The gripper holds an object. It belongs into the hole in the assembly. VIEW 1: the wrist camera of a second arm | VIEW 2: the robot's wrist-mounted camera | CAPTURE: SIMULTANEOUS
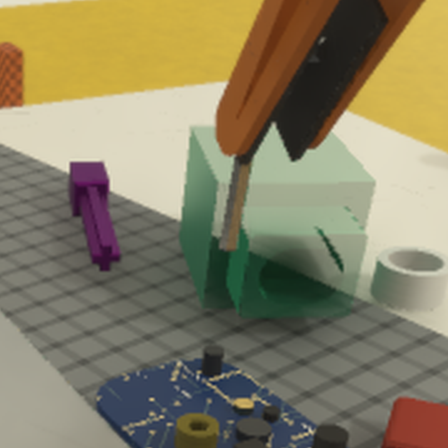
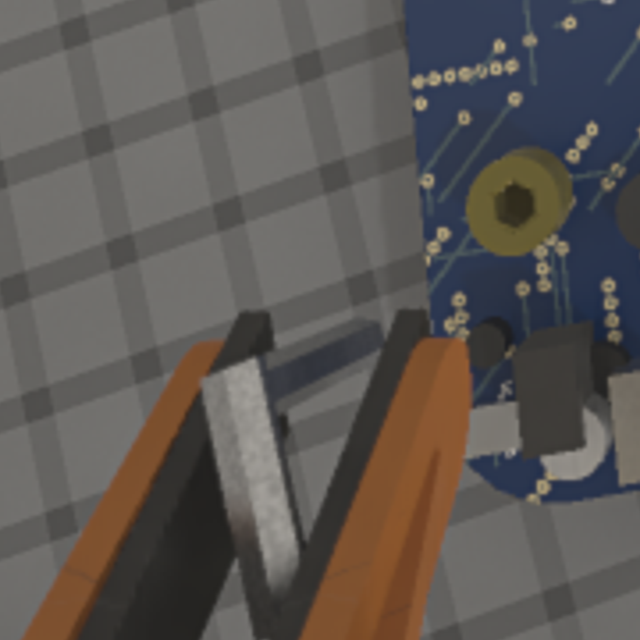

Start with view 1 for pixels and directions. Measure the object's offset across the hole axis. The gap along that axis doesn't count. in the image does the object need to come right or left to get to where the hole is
left

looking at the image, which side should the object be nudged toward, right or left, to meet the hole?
left

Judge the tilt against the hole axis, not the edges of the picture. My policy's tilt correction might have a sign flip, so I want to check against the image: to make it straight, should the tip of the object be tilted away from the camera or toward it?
The tip should be tilted away from the camera.

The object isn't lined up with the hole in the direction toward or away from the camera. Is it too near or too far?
Too near

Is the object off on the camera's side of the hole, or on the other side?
the camera's side

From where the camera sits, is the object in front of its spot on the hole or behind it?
in front
